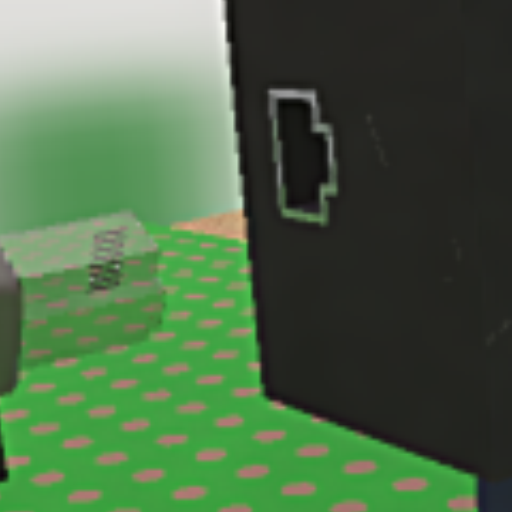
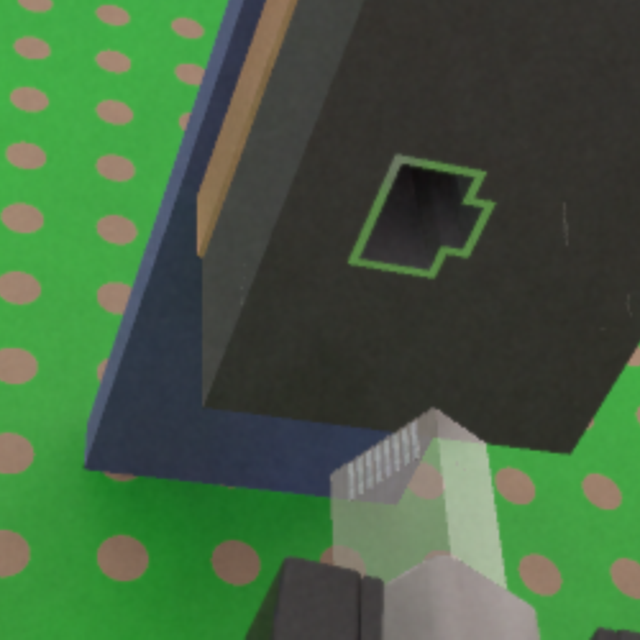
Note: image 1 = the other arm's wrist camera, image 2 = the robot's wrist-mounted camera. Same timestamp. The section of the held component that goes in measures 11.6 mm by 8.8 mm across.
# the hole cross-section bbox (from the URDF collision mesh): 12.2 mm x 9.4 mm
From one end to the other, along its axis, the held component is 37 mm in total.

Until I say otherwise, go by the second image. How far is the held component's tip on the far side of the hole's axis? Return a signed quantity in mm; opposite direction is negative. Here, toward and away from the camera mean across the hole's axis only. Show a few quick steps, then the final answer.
The second image: tip at (407,456), hole at (415,218)
The first image: tip at (140,275), hole at (298,155)
Let g be the gap along the axis, d the offset away from the second image's camera, and s the offset to the right in the second image
s ≈ -4.1 mm
In the second image it looks 19.4 mm out along the axis: 0.69 g + 0.72 d + 0.02 s = 19.4
In the first image it looks 17.6 mm out along the axis: 0.84 g - 0.15 d - 0.51 s = 17.6
Solving: g = 19.9 mm, d = 8.0 mm
Final answer: 8.0
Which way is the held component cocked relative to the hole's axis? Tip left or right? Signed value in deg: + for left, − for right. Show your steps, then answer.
Tip at (407,456)
10 mm back along its center line: (417,561)
If it were straight, that would be at (423,562)
The difference has a component of 6.0 px left
At about 12.81 px/mm, that's 6.0 / 12.81 = 0.5 mm
Its rear end leans asin(0.5 / 10) = 3° that way, so its tip points right
Final answer: -3
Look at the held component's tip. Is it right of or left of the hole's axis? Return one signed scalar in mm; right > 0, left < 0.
-4.1
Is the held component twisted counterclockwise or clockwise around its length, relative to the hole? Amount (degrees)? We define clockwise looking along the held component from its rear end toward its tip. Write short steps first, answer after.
Across its tip, its midline runs from (357,489) to (460,423)
Matched to the hole, that would run from (385,499) to (431,411)
So it's rolled about 29° clockwise
Final answer: Clockwise, 29°
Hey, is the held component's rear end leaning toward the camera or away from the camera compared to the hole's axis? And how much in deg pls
Toward, 1°
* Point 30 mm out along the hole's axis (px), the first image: (37,205)
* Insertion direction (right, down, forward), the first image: [0.81, -0.19, 0.56]
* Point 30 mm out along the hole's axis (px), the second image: (466,493)
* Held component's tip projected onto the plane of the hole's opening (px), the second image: (382,285)
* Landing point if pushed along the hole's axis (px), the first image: (305,238)
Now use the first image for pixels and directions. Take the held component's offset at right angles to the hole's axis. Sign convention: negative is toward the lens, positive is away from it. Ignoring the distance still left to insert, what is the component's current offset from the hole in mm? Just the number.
2.0
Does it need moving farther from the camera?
No.
